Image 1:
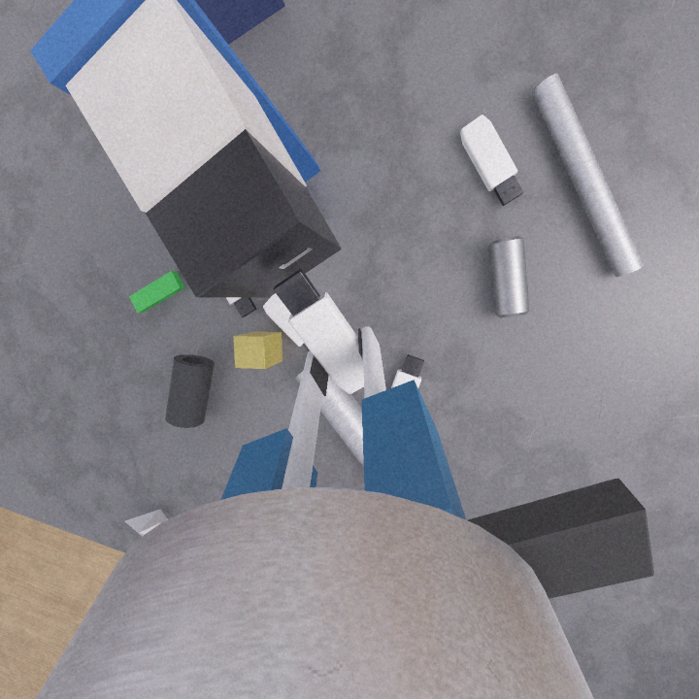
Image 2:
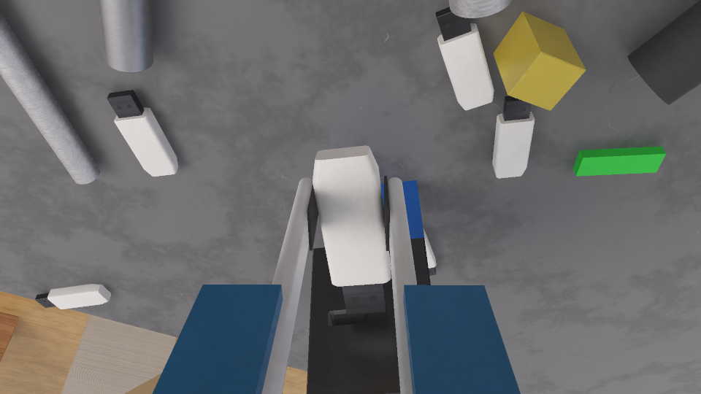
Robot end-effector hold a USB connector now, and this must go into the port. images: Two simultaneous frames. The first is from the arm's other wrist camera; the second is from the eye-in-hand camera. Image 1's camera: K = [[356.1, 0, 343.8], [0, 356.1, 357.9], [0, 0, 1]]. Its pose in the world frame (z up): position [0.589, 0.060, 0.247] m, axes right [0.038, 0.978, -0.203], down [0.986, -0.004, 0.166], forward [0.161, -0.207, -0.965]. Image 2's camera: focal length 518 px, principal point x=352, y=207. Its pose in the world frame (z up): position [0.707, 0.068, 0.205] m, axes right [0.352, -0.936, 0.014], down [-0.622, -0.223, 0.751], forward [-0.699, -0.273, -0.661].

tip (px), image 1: x=287, y=278
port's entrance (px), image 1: x=295, y=258
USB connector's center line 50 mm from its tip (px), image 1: x=361, y=380
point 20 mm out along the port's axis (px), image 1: x=324, y=308
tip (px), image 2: x=366, y=309
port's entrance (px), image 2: x=348, y=316
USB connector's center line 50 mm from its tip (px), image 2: x=343, y=156
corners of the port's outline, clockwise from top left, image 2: x=328, y=311, x=368, y=307, x=369, y=322, x=327, y=326
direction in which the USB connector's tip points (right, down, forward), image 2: [0.14, 0.88, 0.46]
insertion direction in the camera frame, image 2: [0.14, 0.65, 0.74]
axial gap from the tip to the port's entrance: 4.2 mm
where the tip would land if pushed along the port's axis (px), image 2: x=368, y=316
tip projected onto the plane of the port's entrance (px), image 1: x=280, y=268
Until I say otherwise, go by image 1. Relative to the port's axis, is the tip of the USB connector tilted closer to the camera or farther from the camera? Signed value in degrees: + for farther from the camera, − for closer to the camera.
-20
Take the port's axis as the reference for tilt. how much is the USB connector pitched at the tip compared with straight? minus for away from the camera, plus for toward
+20°
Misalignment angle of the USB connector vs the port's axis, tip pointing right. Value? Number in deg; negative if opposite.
-5
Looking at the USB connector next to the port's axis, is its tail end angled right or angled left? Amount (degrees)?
right, 5°
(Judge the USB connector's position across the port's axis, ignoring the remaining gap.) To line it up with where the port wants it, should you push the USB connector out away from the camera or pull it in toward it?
Pull in
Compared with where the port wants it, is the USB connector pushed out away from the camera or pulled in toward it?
Pushed out
